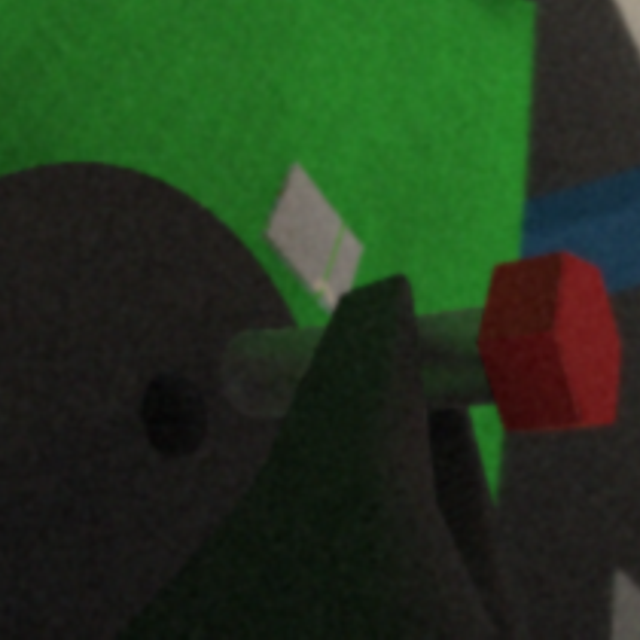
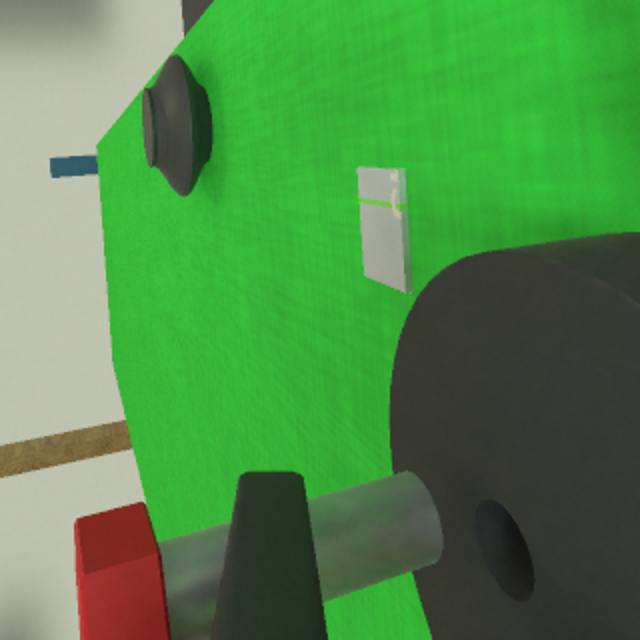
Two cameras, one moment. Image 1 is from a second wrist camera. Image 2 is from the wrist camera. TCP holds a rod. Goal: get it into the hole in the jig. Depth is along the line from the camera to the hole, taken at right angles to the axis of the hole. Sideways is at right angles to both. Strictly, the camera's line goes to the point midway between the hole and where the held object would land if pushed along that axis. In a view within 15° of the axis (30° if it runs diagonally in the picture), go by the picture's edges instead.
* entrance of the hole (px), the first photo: [175, 415]
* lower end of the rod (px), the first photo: [250, 373]
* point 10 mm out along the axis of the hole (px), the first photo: [227, 414]
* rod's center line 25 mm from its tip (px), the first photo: [398, 364]
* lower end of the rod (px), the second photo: [418, 516]
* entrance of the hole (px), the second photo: [502, 548]
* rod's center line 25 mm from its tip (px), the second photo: [272, 562]
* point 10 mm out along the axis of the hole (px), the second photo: [446, 567]
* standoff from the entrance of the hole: 9 mm
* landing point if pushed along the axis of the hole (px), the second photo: [466, 501]
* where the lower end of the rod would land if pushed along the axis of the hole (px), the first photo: [204, 376]

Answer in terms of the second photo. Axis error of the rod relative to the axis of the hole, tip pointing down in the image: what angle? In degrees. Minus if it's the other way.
-1

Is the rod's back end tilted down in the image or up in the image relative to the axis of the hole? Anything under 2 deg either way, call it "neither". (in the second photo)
neither

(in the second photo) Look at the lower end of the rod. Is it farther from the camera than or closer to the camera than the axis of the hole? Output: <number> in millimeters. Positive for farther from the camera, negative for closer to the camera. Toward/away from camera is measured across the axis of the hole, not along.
+6

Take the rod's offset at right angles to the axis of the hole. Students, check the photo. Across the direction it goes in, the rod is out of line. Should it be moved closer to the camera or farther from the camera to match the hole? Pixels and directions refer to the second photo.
Closer

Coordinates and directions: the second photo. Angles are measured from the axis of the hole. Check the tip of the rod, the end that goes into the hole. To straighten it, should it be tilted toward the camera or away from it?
Toward the camera

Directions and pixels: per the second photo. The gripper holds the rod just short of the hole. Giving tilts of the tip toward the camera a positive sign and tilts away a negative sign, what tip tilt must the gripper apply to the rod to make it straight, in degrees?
+3°
